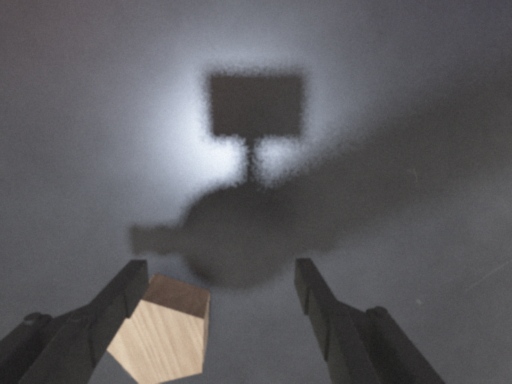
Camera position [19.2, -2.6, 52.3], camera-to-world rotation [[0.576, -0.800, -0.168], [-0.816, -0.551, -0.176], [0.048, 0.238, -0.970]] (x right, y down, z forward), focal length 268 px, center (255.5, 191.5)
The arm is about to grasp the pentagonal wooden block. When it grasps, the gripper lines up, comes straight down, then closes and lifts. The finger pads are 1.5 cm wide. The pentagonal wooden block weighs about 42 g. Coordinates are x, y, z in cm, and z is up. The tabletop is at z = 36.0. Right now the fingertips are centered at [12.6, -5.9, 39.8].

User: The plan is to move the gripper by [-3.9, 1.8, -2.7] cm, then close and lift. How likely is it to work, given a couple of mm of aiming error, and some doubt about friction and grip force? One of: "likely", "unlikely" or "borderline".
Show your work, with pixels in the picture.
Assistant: Open fingertips: [105, 282] and [227, 281]
Their height above the table: 1.1 cm
Way in: clear.
The fingers overlap it by 1.7 cm from their tips.
They only catch its edge, so the first finger pushes it aside.
Answer: unlikely

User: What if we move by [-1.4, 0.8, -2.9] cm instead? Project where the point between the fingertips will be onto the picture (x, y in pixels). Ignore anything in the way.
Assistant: [202, 257]
